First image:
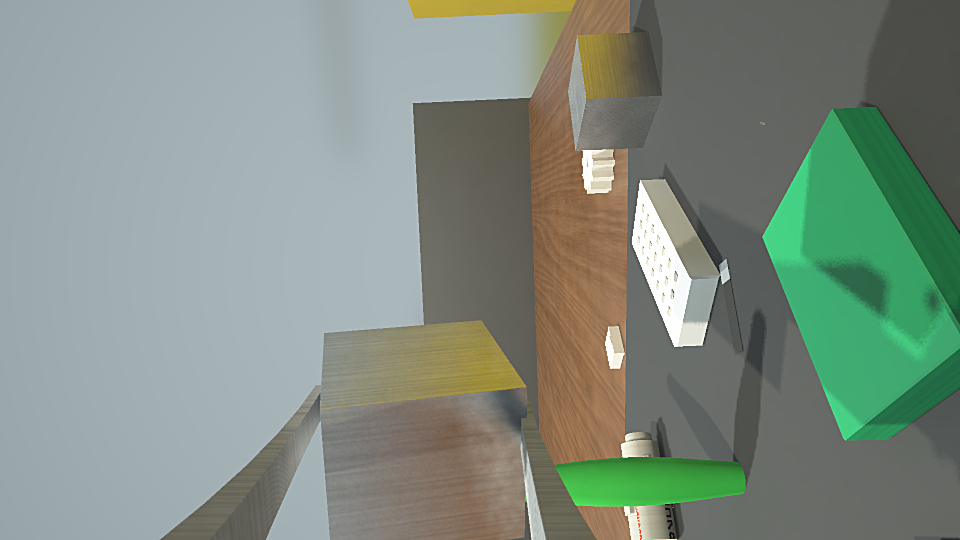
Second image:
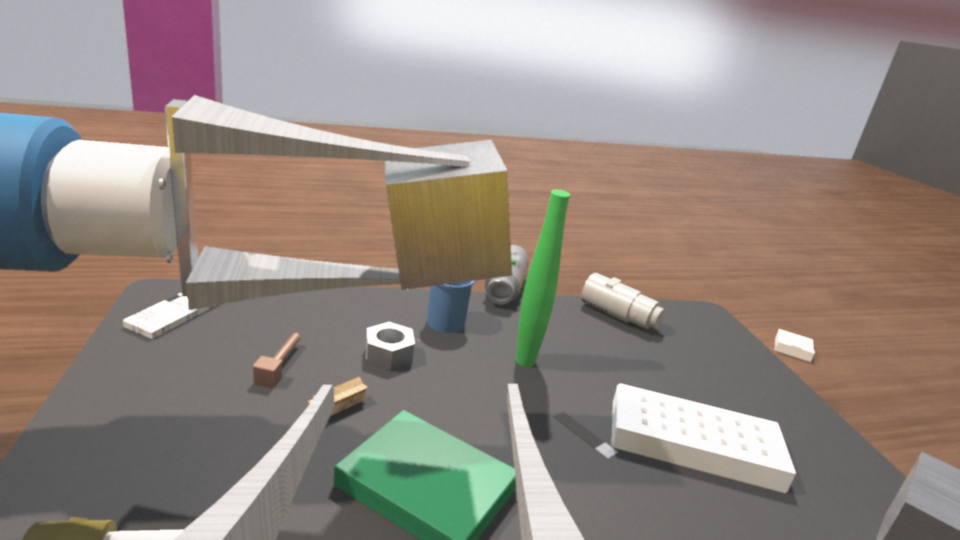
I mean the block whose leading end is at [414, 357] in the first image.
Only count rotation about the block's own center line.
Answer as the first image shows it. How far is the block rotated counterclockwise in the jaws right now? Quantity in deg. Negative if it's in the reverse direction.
13
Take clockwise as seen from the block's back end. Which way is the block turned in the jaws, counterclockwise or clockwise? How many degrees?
clockwise, 13 degrees
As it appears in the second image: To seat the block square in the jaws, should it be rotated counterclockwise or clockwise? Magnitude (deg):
clockwise, 13 degrees
